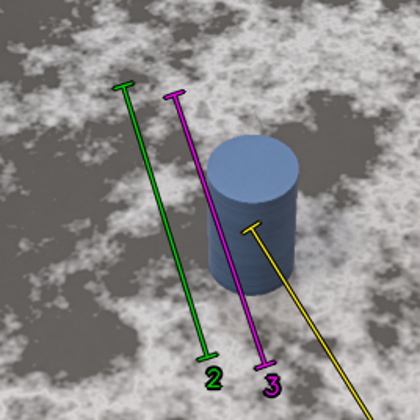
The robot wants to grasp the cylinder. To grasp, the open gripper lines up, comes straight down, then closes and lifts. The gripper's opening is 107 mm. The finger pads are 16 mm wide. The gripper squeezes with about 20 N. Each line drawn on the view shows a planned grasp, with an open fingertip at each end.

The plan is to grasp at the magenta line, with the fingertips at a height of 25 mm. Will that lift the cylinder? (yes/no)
yes
